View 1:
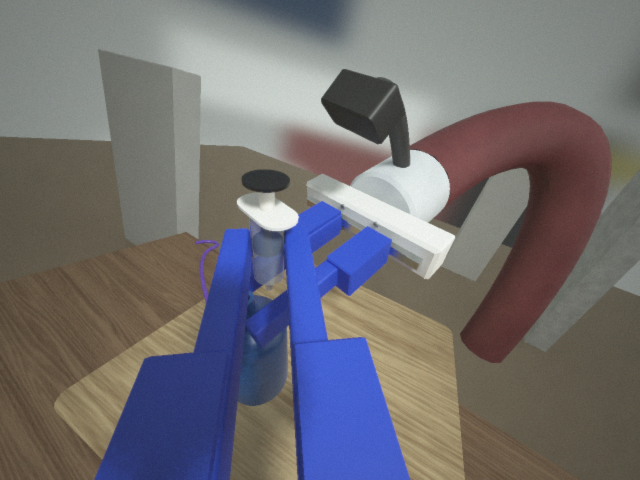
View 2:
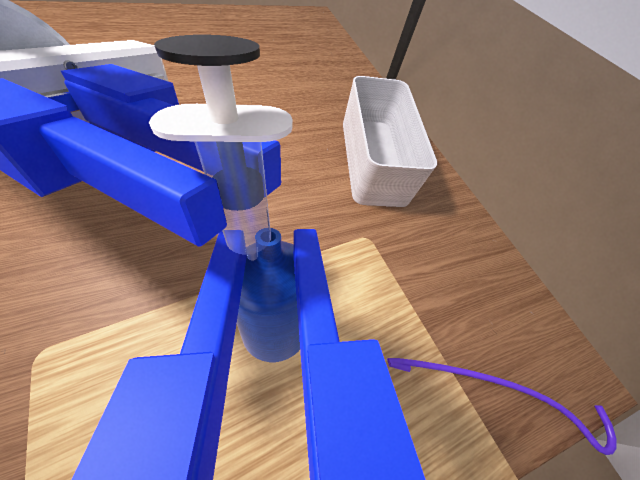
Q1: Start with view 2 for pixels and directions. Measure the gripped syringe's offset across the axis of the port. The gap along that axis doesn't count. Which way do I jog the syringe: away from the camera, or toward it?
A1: away
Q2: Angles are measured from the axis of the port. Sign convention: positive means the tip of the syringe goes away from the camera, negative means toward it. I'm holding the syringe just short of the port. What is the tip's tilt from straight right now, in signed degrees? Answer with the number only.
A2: 2
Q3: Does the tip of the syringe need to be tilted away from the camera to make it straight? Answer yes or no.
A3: no
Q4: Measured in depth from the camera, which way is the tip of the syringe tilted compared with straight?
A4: Away from the camera
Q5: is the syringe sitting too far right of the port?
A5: no
